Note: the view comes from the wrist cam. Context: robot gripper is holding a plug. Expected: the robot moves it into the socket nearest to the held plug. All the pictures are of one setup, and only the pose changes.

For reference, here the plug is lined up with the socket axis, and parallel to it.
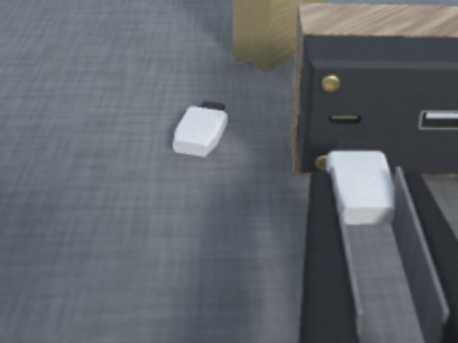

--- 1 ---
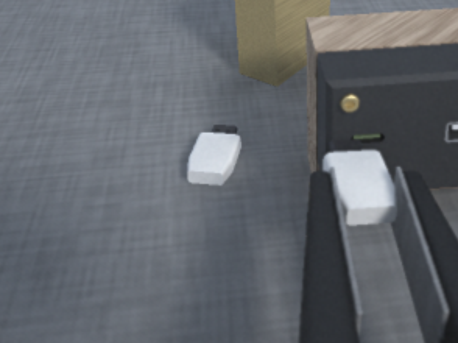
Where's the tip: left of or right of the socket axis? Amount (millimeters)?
Left, 6 mm

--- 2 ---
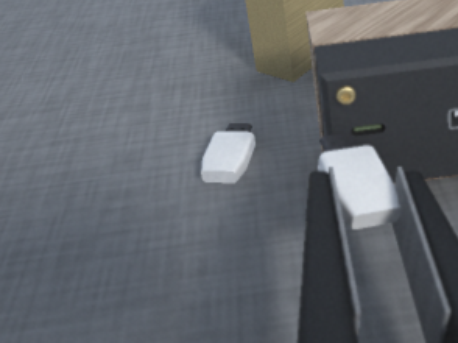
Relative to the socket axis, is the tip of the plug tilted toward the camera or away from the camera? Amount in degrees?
Toward, 10°
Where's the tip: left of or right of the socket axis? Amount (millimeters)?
Left, 8 mm

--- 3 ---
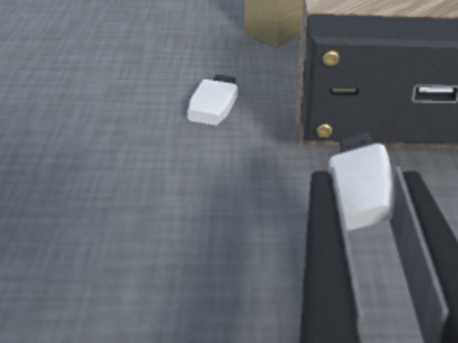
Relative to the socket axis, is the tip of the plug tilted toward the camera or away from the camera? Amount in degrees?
Toward, 2°
